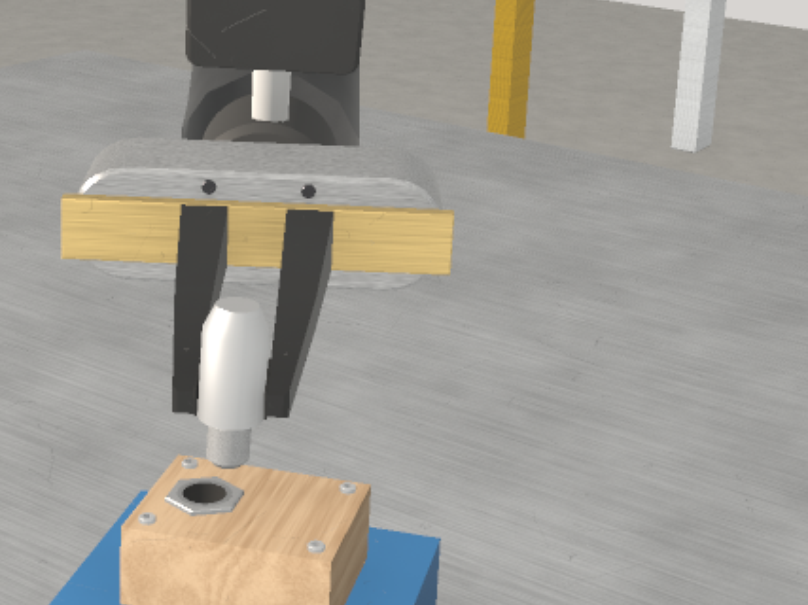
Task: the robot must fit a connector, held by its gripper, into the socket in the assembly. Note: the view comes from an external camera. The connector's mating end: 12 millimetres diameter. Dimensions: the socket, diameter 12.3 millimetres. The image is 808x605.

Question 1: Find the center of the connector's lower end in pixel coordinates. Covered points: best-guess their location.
(227, 462)
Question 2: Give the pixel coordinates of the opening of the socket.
(204, 493)
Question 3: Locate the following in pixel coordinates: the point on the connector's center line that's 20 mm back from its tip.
(231, 395)
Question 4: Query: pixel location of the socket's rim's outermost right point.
(226, 493)
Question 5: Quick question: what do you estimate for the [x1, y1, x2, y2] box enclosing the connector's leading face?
[212, 455, 242, 469]
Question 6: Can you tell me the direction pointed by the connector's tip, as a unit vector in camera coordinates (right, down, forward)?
[-0.07, 0.96, 0.27]
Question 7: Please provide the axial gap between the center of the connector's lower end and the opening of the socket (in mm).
9.7
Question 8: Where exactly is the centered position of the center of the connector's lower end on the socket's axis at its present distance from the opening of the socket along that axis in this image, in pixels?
(205, 461)
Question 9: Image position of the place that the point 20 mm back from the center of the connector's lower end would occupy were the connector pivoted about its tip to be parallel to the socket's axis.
(229, 395)
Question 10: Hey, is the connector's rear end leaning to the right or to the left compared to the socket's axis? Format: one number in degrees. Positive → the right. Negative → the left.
2
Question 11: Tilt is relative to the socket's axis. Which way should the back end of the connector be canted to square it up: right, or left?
It should be canted left.
